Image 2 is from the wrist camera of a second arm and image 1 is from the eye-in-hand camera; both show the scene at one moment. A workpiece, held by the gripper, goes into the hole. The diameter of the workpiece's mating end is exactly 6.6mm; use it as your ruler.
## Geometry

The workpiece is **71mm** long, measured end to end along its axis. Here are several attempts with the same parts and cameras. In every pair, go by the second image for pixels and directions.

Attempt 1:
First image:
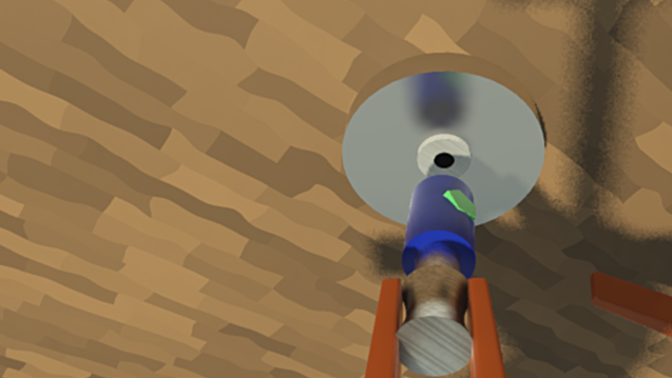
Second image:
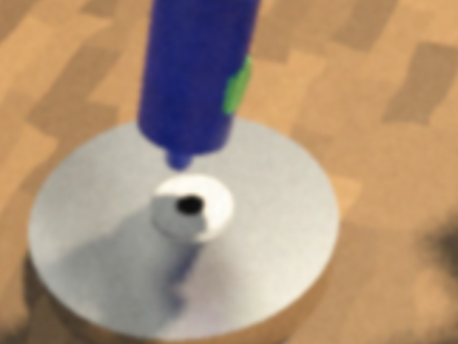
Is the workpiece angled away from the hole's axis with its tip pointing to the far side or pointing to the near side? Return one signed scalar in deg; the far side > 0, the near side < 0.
-6

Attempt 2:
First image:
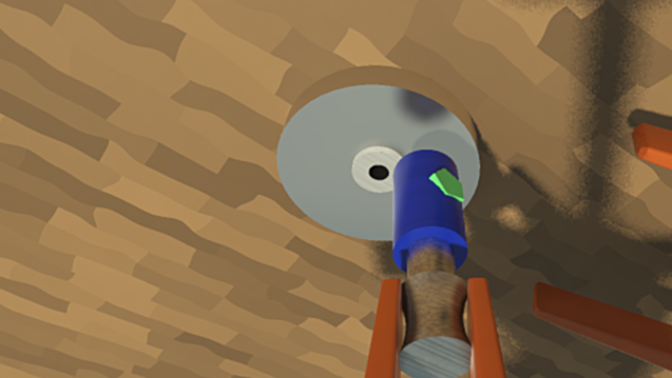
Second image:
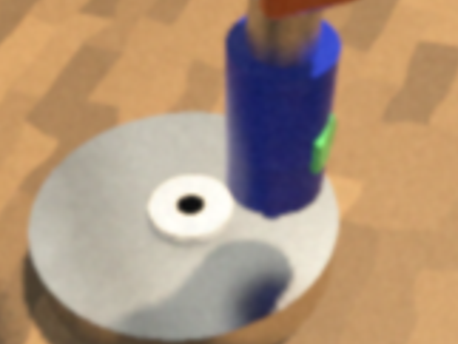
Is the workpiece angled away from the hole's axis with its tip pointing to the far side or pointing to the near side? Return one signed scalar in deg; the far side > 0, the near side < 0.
2
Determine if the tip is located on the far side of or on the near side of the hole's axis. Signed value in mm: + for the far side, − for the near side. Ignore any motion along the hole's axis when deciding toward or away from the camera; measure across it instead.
-11

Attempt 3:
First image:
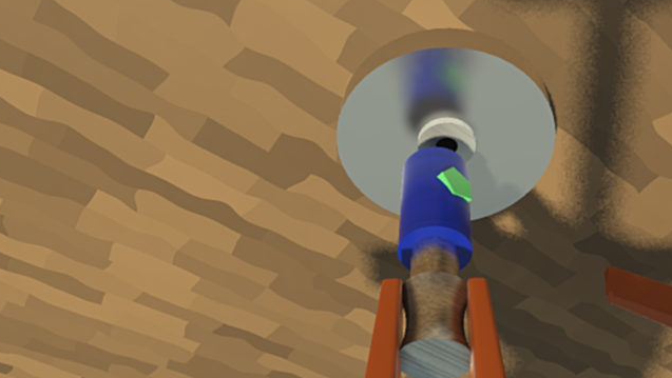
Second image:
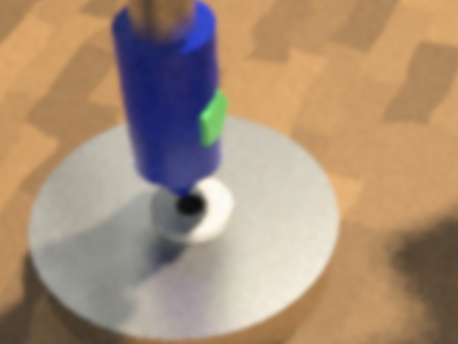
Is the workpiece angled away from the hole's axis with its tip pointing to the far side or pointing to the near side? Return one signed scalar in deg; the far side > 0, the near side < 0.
0
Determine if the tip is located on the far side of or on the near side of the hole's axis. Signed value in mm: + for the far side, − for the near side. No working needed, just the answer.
3
